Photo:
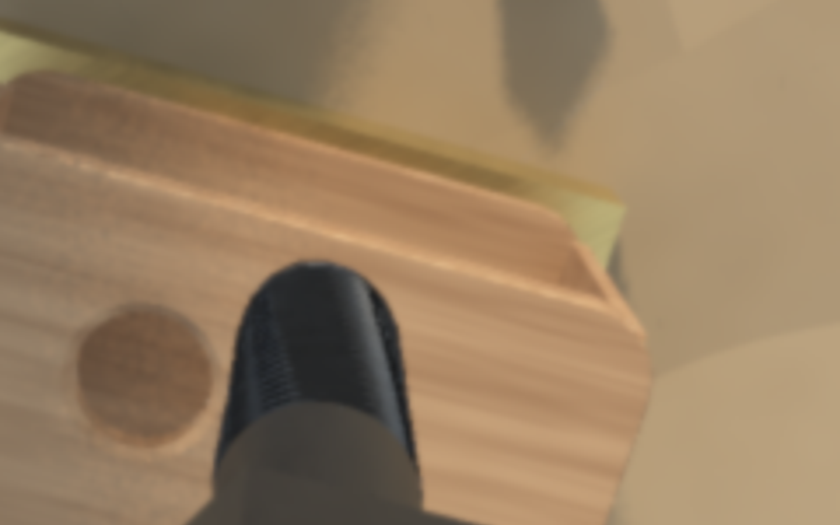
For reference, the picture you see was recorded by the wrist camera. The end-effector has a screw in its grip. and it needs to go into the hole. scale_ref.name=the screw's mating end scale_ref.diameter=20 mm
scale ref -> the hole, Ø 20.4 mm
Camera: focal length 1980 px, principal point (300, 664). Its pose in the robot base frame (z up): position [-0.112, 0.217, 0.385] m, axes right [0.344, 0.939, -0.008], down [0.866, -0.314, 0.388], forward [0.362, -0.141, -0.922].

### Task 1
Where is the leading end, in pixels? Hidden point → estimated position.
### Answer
(317, 339)
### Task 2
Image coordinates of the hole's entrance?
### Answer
(141, 383)
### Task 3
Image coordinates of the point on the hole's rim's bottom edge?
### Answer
(144, 450)
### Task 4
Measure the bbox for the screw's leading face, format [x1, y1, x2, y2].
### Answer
[244, 265, 391, 410]
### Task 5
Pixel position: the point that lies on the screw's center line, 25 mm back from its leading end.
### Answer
(317, 392)
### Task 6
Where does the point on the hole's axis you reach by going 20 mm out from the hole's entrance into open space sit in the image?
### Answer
(129, 421)
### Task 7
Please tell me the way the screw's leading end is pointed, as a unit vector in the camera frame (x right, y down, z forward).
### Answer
[0.01, -0.39, 0.92]
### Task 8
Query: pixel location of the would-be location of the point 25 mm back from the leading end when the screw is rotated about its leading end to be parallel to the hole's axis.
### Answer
(317, 392)
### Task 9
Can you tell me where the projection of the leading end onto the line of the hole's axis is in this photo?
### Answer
(114, 469)
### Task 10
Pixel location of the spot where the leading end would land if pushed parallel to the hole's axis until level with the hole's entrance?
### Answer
(317, 269)
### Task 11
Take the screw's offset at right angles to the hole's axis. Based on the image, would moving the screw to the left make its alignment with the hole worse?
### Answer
No
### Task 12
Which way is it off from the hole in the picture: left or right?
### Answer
Right
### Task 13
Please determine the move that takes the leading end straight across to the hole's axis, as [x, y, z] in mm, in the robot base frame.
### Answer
[6.8, -29.6, 0.0]
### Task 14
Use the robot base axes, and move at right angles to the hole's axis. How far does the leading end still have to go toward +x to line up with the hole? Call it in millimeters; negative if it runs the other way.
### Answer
6.8
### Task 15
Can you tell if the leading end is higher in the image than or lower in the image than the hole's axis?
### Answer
Higher
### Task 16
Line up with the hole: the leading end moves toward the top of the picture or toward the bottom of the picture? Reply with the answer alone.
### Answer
Down
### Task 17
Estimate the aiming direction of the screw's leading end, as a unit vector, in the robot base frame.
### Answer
[0.00, 0.00, -1.00]
